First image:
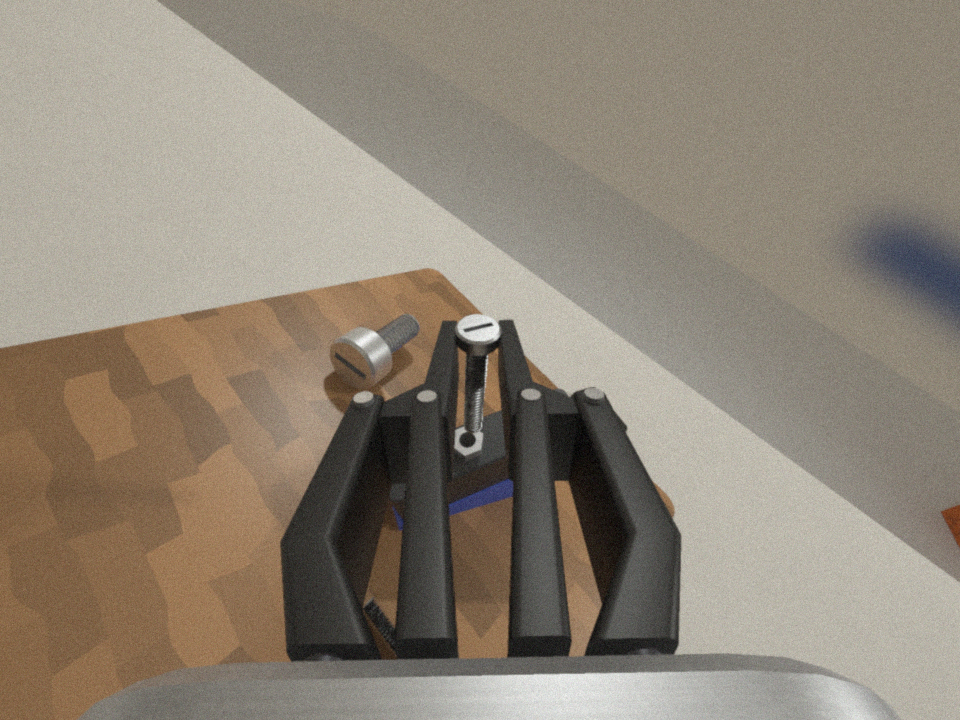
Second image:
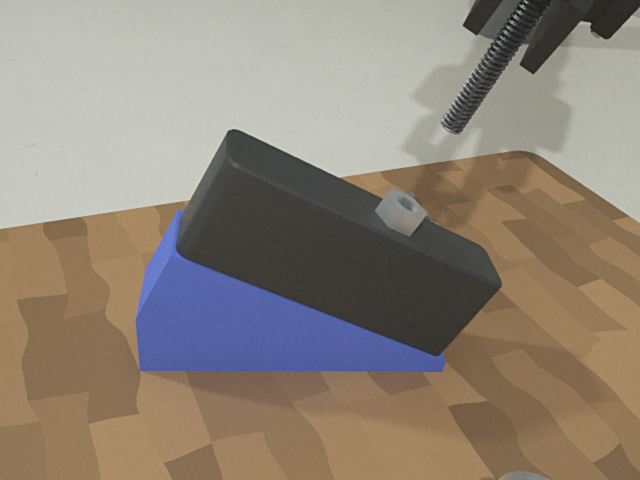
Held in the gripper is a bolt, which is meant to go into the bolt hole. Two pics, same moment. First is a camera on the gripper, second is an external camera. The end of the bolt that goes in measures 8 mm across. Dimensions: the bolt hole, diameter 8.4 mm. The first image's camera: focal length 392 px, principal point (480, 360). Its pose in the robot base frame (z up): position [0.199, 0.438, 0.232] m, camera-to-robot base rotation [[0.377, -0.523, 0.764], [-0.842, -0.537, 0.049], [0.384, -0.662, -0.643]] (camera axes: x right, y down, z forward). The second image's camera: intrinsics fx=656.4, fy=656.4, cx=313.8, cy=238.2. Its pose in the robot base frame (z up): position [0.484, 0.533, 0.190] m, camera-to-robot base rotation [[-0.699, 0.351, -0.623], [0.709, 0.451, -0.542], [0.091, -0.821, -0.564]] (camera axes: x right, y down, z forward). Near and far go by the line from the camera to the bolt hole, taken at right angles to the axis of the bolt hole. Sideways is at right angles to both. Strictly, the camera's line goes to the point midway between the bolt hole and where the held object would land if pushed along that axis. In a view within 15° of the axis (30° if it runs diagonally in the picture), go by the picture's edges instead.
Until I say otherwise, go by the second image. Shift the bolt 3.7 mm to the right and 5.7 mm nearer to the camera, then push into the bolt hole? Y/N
No. Tilt the bolt's tail end 2° to the right and 10° further from the camera, pivoting on its tip. Then make that move, and guide it straight in.
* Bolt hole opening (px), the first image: (467, 439)
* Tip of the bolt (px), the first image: (472, 426)
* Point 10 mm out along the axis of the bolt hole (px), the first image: (466, 431)
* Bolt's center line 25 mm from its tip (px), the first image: (474, 387)
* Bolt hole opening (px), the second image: (407, 203)
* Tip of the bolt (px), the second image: (450, 127)
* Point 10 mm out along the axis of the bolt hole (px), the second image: (424, 180)
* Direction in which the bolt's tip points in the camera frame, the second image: [-0.41, 0.68, 0.61]
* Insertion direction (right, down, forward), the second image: [-0.50, 0.73, 0.46]
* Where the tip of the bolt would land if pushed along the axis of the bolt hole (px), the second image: (401, 192)
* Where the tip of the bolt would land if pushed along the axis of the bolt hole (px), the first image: (473, 451)
